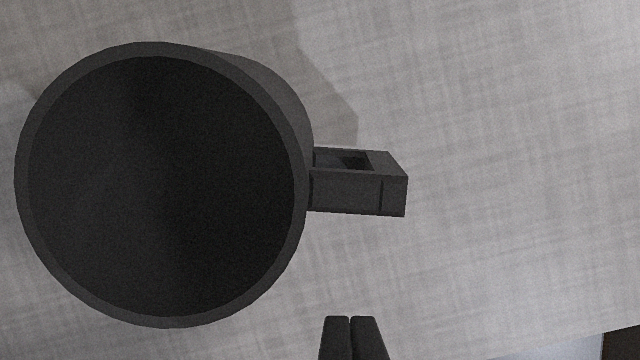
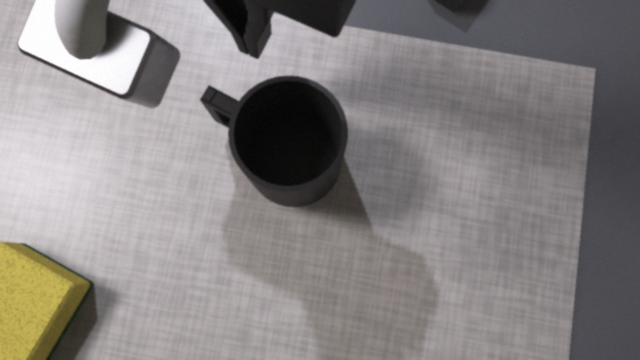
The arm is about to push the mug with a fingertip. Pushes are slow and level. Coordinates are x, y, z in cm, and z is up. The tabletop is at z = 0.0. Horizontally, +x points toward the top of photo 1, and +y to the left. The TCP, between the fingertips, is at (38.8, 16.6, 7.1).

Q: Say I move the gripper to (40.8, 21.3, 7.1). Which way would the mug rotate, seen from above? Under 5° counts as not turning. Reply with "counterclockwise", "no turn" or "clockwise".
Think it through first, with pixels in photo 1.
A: The push goes from (349, 349) to (190, 284).
In photo 1, it goes mostly left.
The center of mass is at (220, 163). Projected to the push's height, it's at (195, 184).
The push's line passes below the center of mass.
Pushing left, below the center of mass, turns it clockwise.
Answer: clockwise

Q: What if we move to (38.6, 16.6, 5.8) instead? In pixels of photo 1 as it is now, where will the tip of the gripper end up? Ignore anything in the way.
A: (347, 332)

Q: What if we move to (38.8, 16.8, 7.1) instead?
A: (343, 349)

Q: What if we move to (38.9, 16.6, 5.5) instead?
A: (347, 321)
